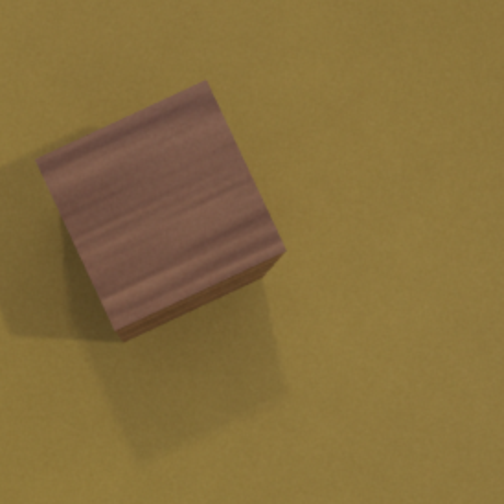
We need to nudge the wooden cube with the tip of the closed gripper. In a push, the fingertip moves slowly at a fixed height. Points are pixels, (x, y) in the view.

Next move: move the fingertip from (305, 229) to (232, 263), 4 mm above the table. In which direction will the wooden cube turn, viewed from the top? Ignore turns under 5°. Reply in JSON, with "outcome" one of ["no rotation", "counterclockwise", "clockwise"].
{"outcome": "clockwise"}
